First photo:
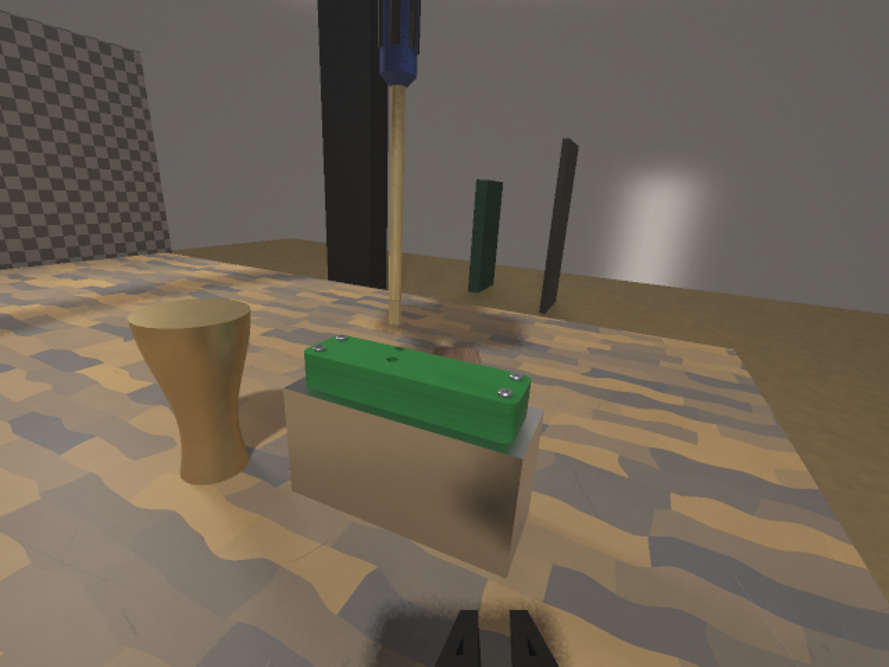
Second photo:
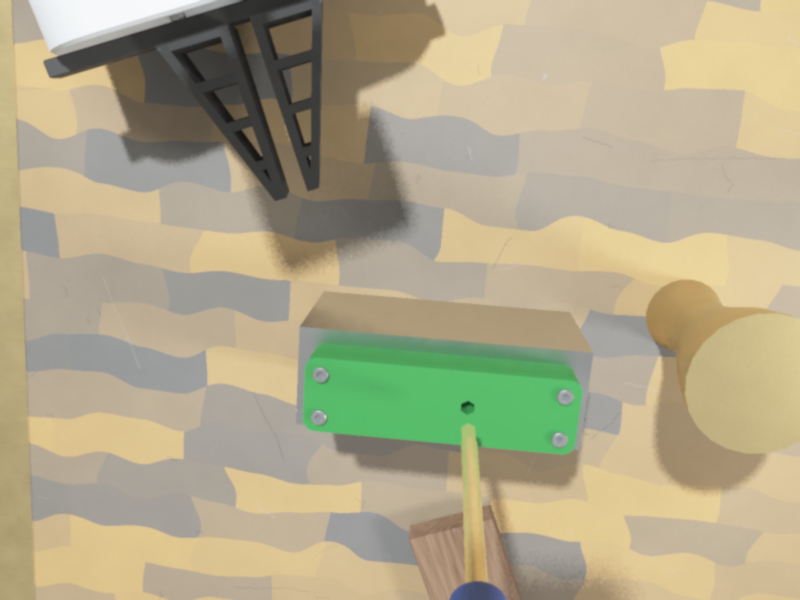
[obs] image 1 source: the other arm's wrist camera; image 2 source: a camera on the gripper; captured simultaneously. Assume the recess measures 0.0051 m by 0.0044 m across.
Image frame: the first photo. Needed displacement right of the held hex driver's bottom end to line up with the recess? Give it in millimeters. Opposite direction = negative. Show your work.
Leading end at (394, 323), recess at (392, 359)
Gap along the axis ≈ 15.0 mm
Pushed straight in, it lands at (394, 358)
Its miss has a component of 1.4 px right
Scale that way ≈ 2.49 px/mm
Offset = 1.4 / 2.49 = 0.6 mm
So: -0.6

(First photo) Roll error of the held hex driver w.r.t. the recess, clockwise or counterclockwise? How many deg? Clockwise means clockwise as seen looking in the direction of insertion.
8° counterclockwise
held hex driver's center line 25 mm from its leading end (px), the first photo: (395, 259)
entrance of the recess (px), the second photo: (467, 407)
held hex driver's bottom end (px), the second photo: (468, 430)
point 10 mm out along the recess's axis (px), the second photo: (468, 420)
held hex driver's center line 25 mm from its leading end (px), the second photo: (470, 467)
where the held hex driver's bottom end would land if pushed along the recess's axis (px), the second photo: (467, 410)

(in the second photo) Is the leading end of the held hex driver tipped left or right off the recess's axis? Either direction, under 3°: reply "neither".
neither
